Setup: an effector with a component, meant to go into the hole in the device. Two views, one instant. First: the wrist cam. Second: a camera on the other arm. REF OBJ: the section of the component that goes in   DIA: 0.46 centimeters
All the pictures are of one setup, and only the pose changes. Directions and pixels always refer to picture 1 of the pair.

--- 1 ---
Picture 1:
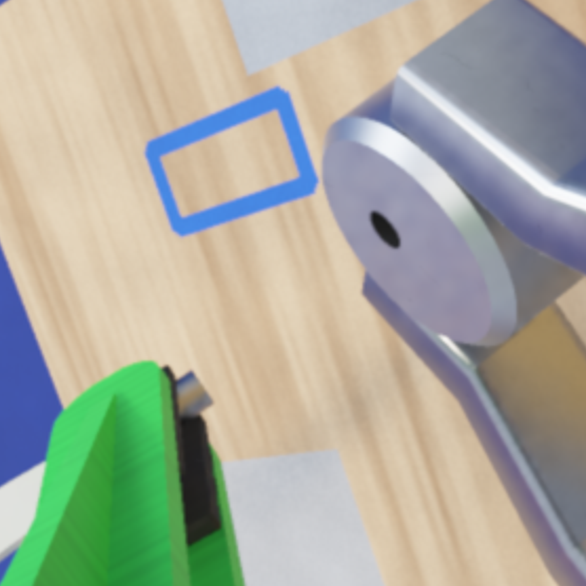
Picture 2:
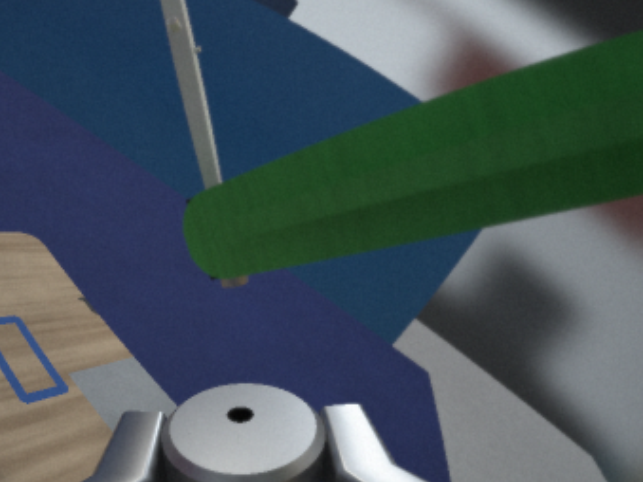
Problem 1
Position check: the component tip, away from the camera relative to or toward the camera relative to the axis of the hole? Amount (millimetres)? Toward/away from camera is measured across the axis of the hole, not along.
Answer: 0.5 mm toward
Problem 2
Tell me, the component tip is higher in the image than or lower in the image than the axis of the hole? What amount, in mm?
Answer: 1.5 mm lower
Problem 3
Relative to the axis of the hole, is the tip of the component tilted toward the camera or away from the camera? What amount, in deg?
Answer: 12° toward

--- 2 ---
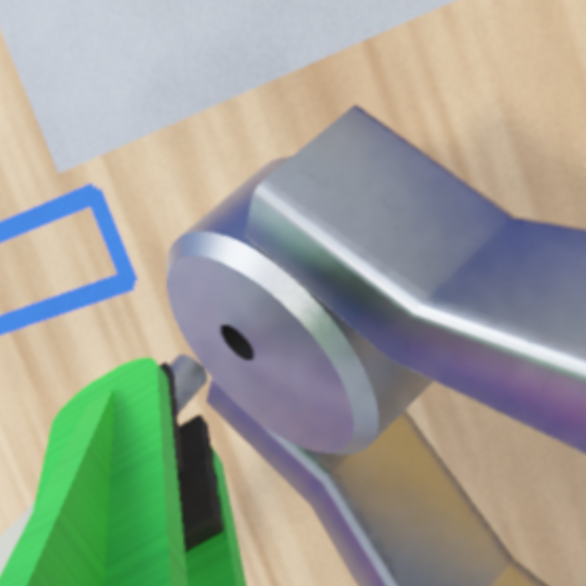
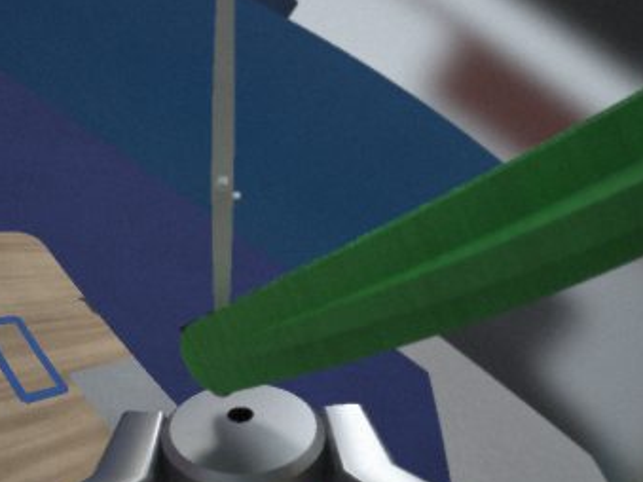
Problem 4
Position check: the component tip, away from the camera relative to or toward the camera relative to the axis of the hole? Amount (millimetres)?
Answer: 3.9 mm away
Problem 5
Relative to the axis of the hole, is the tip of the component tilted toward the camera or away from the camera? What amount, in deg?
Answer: 5° away

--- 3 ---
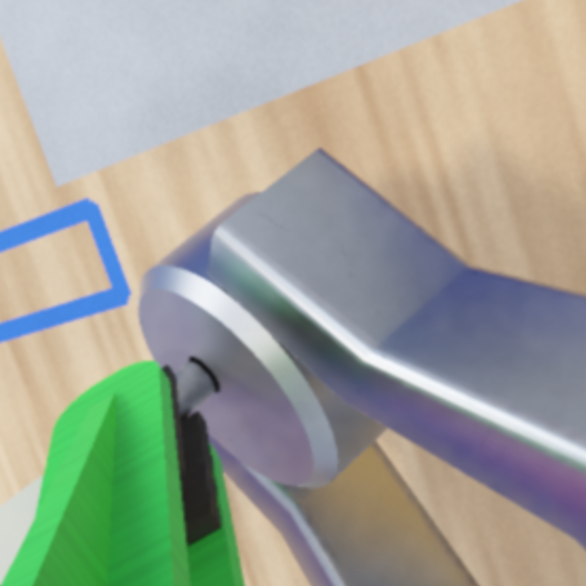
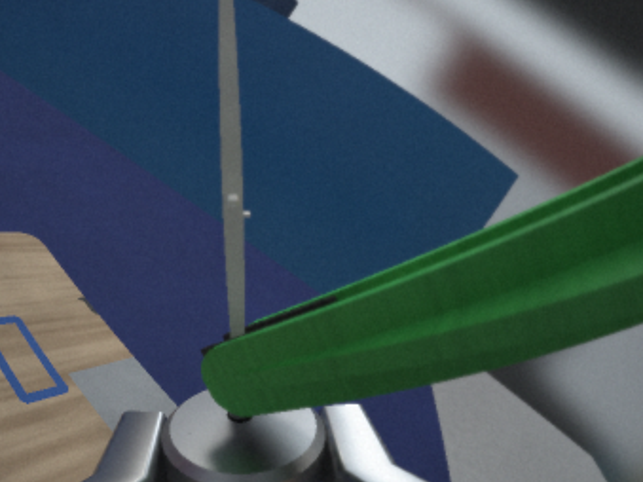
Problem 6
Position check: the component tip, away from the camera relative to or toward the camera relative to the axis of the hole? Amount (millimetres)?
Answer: 0.0 mm
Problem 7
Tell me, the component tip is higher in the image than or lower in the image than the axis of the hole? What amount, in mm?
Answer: 0.0 mm
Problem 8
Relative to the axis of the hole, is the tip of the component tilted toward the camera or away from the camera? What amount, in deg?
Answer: 0°

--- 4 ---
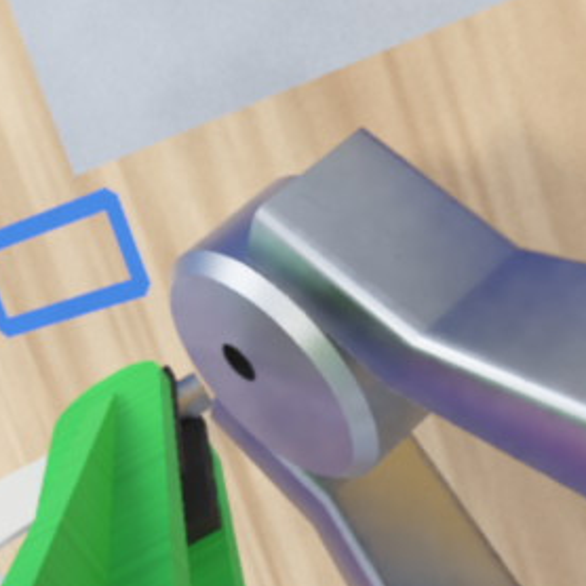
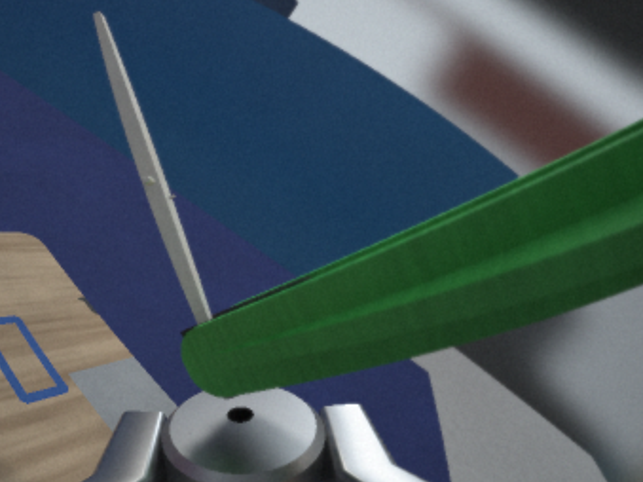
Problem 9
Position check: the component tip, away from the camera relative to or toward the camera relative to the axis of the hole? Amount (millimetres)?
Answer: 1.3 mm away
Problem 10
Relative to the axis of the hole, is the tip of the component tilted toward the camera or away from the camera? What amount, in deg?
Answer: 22° toward

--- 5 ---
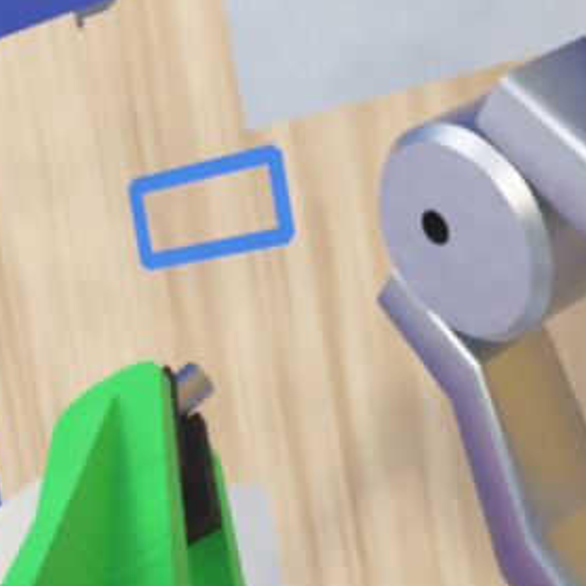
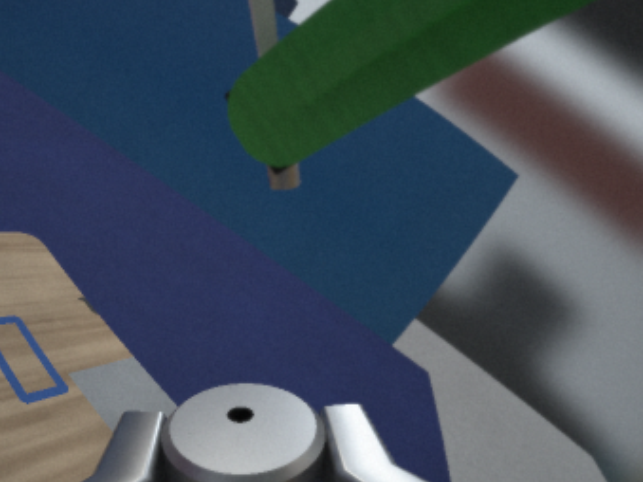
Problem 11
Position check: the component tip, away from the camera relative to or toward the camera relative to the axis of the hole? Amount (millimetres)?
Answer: 9.2 mm toward
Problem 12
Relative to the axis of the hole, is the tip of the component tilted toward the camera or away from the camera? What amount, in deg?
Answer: 3° toward

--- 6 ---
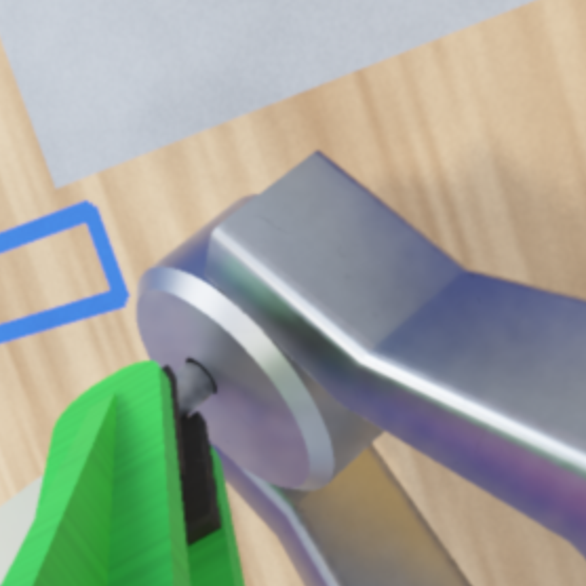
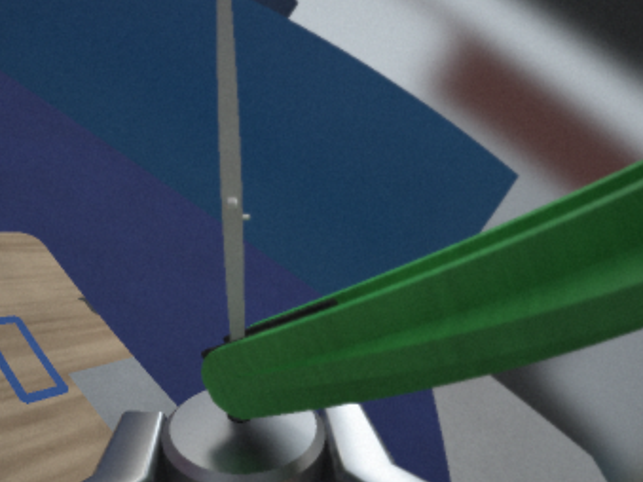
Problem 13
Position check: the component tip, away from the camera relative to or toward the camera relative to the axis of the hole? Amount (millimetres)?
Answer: 0.1 mm toward
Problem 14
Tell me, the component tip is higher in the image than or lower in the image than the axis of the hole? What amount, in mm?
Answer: 0.1 mm lower
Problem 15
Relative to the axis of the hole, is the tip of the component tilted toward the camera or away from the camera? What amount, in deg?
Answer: 0°
